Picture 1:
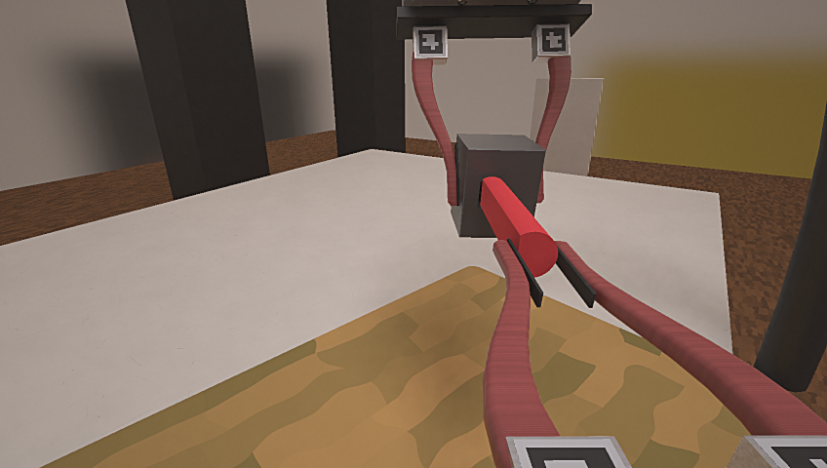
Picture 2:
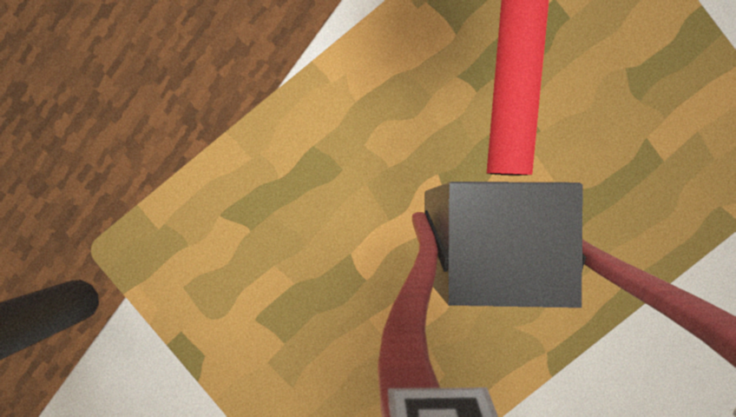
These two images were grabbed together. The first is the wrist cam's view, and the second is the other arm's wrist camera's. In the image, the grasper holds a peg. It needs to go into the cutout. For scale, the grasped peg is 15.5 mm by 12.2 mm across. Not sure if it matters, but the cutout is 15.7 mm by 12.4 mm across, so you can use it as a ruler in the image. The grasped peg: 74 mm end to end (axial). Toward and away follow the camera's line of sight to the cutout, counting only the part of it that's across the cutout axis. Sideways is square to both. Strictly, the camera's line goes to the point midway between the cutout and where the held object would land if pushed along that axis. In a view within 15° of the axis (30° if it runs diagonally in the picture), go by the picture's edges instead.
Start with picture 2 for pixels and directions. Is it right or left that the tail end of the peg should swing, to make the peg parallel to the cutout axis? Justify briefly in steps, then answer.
Tip at (510, 174)
50 mm back along its center line: (524, 20)
If it were straight, that would be at (511, 25)
The difference has a component of 12.9 px right
At about 3.35 px/mm, that's 12.9 / 3.35 = 3.9 mm
Its tail end leans asin(3.9 / 50) = 4° that way, so its tip points left
Answer: Left
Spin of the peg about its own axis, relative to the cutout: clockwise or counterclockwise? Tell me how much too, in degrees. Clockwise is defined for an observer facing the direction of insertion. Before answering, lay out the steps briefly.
Across its tip, its midline runs from (492, 173) to (528, 175)
Matched to the cutout, that would run from (492, 173) to (528, 175)
So it's rolled about 0°
Answer: 0°
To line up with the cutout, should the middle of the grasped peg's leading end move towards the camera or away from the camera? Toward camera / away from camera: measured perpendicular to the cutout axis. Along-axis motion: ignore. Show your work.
Picture 2: tip at (510, 174), cutout at (507, 187)
Picture 1: tip at (490, 192), cutout at (488, 195)
Let g be the gap along the axis, d the offset away from picture 2's camera, and s the offset to the right in picture 2
s ≈ 0.9 mm
In picture 2 it looks 4.2 mm out along the axis: 1.0 g - 0.06 d = 4.2
In picture 1 it looks 1.6 mm across the axis (right is positive): -0.84 d - 0.54 s = 1.6
Solving: g = 4.1 mm, d = -2.5 mm
Answer: Away
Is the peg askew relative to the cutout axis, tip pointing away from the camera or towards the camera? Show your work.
Tip at (510, 174)
50 mm back along its center line: (524, 20)
If it were straight, that would be at (511, 25)
The difference has a component of 3.2 px towards the camera
At about 1.46 px/mm, that's 3.2 / 1.46 = 2.2 mm
Its tail end leans asin(2.2 / 50) = 3° that way, so its tip points away from the camera
Answer: Away
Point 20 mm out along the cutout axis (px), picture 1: (497, 210)
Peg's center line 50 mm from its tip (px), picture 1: (514, 228)
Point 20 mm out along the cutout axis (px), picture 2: (508, 128)
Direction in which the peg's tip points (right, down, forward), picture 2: [-0.06, 1.00, 0.07]
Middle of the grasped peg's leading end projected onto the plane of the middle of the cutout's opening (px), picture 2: (510, 186)
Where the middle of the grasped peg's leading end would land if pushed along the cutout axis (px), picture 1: (488, 190)
